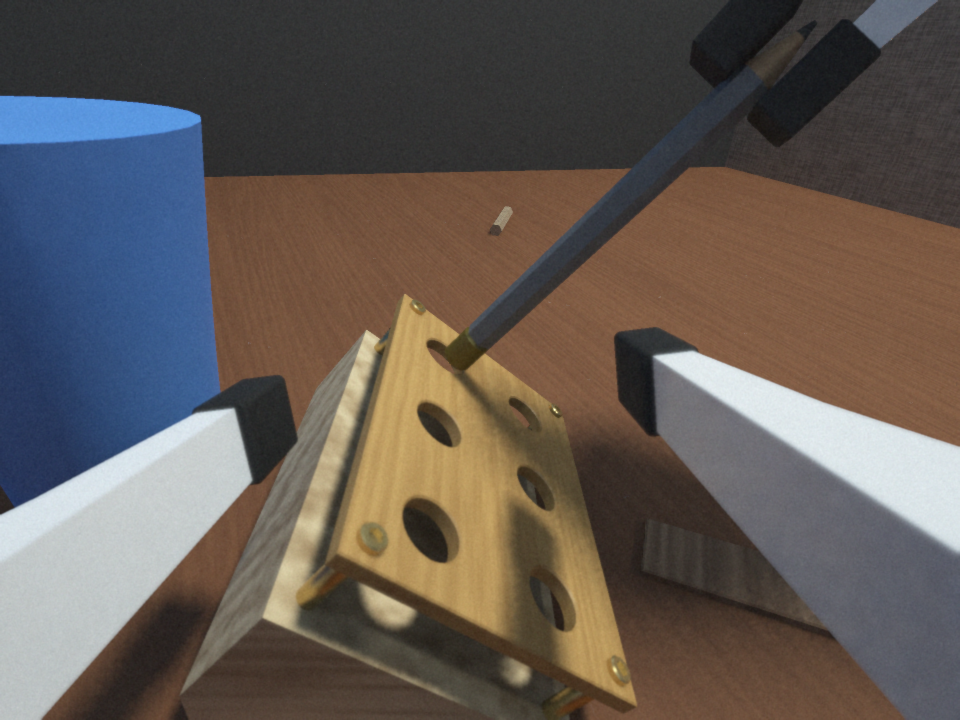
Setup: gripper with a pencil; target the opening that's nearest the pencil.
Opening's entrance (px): [445, 356]
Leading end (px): [454, 360]
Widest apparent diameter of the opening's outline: 46 px
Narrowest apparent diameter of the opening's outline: 19 px
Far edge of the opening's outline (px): [452, 349]
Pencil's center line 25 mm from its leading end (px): [506, 311]
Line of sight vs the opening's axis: 66.0°
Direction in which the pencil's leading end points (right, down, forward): [-0.65, 0.59, 0.48]
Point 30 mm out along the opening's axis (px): [507, 291]
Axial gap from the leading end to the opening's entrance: 2.0 mm
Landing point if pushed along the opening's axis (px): [451, 364]

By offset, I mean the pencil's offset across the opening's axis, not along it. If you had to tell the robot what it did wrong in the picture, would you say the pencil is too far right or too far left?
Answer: I'd say it's too far right.

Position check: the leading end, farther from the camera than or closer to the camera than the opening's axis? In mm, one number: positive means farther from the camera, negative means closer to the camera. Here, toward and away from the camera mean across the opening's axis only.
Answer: -1.7

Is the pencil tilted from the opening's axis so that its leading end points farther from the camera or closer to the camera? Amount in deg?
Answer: 7.1° farther

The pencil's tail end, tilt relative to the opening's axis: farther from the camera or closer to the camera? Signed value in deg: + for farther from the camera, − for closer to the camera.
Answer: -7.1
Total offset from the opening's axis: 3.5 mm
